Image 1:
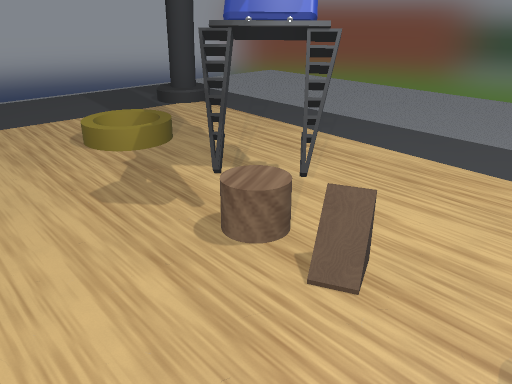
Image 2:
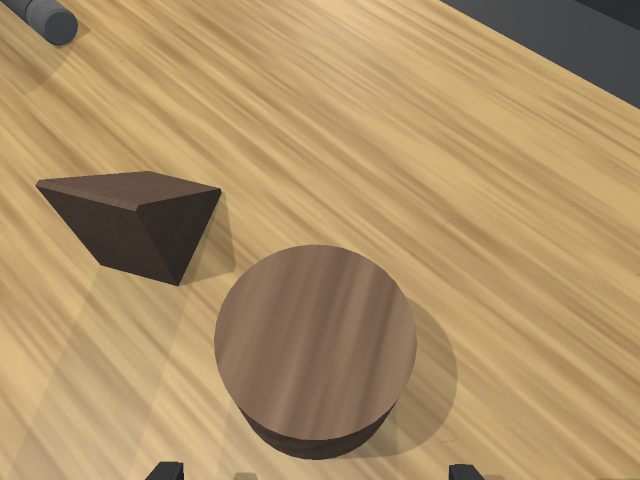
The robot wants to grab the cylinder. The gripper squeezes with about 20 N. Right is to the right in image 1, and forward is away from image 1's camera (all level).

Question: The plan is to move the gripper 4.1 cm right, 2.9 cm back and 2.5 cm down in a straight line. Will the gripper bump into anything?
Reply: Yes.
